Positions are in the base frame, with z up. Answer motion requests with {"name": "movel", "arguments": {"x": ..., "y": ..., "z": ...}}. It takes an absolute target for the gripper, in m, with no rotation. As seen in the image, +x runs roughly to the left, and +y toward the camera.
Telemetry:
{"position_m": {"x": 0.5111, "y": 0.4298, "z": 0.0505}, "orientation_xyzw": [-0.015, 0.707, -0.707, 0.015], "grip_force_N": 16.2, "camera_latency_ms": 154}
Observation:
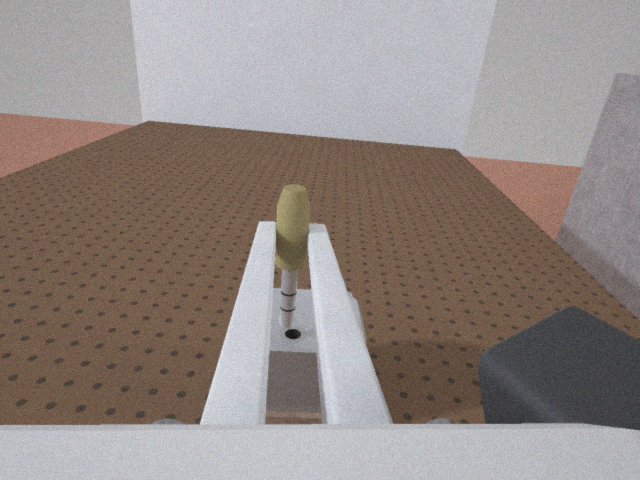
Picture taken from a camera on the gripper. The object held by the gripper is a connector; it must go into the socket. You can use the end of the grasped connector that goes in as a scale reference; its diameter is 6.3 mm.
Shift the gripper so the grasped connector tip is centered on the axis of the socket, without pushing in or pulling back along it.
{"name": "movel", "arguments": {"x": 0.5083, "y": 0.4279, "z": 0.0505}}
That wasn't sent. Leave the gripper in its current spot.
{"name": "movel", "arguments": {"x": 0.5111, "y": 0.4298, "z": 0.0505}}
